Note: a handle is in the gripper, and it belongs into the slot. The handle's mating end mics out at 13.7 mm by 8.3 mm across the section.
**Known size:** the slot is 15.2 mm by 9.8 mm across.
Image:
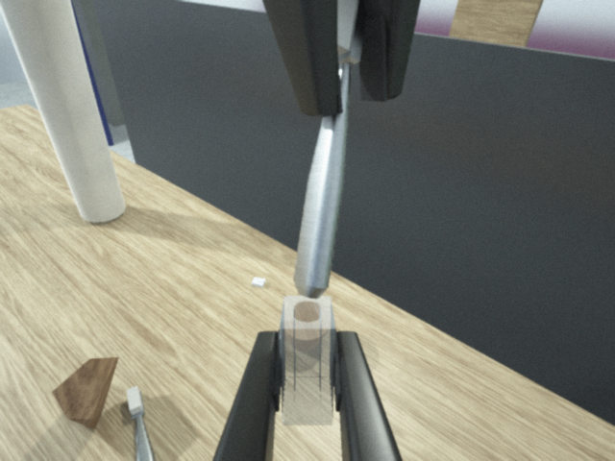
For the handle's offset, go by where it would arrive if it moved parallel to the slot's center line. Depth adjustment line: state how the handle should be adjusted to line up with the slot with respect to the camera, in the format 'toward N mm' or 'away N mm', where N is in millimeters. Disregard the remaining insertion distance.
away 9.4 mm
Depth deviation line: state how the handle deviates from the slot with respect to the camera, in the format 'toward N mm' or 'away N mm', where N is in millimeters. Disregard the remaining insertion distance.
toward 9.4 mm
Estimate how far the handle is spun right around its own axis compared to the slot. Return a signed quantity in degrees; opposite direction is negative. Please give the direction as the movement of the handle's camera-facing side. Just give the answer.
34
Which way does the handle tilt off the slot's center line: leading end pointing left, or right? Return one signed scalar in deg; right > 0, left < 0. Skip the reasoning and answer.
-8
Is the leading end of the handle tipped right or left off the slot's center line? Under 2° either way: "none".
Left
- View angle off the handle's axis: 79°
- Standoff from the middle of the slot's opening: 10.6 mm
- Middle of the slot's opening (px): x=307, y=310
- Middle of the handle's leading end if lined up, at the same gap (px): x=307, y=283
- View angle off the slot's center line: 61°
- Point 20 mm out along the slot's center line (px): x=307, y=257
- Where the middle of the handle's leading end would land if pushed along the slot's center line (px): x=308, y=325
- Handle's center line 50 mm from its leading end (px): x=331, y=141
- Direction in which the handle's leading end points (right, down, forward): [-0.15, 0.99, 0.01]
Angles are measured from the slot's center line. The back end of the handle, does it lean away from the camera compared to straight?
Yes
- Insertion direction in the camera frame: [0.00, 0.96, 0.27]
